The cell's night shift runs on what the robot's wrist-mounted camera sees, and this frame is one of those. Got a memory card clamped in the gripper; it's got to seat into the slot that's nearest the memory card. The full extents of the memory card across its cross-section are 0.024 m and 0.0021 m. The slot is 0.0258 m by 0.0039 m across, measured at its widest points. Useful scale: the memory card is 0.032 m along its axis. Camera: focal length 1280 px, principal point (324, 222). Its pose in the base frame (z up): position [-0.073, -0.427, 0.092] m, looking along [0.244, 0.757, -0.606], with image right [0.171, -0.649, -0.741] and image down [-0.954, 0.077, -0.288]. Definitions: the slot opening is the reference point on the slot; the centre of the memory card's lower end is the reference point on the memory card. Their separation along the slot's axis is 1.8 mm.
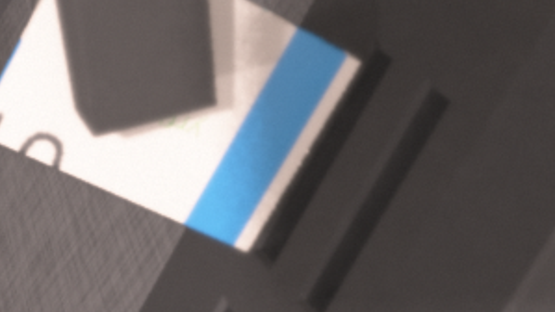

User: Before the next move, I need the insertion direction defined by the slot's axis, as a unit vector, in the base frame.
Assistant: [0.00, 0.00, -1.00]
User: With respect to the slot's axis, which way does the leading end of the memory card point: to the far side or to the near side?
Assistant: Near side
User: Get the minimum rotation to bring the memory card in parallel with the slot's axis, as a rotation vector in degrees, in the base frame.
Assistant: [9, -7, 0]
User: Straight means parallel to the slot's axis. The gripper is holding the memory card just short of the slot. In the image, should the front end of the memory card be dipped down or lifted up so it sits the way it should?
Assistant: up
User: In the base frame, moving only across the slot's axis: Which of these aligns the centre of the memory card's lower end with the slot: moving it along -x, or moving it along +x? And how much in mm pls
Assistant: 1 mm +x
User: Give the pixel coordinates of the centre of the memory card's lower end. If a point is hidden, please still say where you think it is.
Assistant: (301, 156)
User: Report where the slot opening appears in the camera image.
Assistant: (320, 155)
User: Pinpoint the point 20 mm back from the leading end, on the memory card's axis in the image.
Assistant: (138, 76)
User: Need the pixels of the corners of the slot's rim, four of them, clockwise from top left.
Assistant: (372, 44), (389, 57), (270, 263), (255, 246)
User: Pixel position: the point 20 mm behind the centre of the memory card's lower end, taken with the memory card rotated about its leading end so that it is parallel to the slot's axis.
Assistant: (148, 91)
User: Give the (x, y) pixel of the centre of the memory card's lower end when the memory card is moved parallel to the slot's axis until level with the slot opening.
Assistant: (313, 161)
